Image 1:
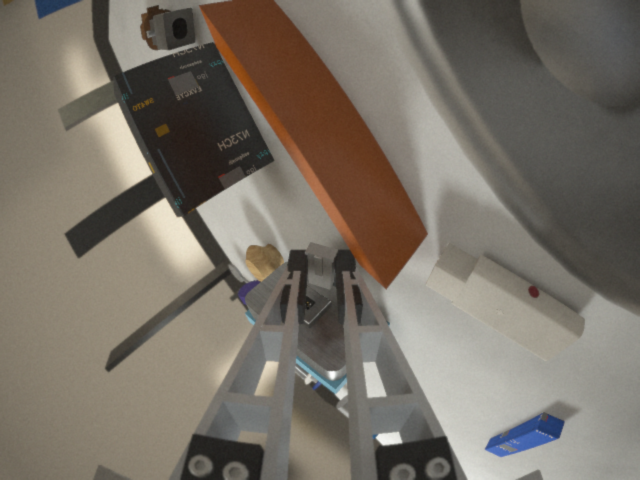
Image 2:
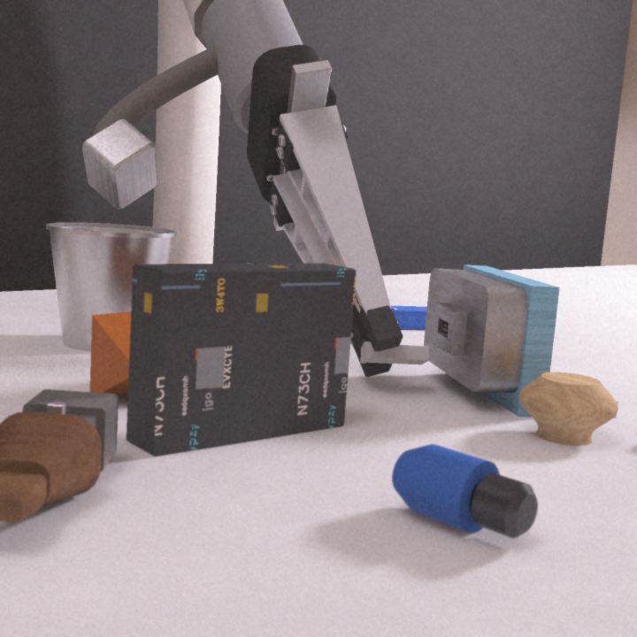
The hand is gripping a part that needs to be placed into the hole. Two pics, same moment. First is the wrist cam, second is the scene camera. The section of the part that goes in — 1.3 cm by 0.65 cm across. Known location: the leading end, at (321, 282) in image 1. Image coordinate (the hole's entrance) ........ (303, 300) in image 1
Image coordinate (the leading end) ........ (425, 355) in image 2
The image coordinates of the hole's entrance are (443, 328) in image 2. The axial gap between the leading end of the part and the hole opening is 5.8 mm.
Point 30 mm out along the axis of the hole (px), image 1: (296, 266)
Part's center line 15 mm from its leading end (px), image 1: (321, 266)
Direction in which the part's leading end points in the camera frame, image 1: [0.02, 0.70, 0.72]
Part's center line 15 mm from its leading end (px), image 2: (391, 354)
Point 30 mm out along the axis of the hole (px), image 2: (375, 325)
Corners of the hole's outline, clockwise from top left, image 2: (438, 317), (448, 322), (447, 338), (437, 332)
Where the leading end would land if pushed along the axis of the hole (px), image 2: (438, 356)
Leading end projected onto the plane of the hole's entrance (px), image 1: (322, 288)

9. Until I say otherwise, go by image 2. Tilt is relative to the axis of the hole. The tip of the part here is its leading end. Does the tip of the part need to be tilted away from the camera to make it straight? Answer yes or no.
yes

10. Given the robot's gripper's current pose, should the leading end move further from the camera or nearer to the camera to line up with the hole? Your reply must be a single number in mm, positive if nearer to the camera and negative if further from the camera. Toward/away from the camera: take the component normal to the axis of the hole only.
5.0

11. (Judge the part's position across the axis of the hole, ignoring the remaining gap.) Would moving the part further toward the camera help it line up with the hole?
Yes

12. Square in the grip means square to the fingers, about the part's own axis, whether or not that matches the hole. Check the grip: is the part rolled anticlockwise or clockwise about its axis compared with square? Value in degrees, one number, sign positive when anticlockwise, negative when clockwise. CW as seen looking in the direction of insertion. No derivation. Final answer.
-20

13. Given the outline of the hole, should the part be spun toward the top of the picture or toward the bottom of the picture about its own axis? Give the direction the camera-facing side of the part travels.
Down

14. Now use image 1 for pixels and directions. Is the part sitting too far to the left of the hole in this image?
No

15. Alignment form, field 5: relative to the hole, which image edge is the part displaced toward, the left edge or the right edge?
Right edge
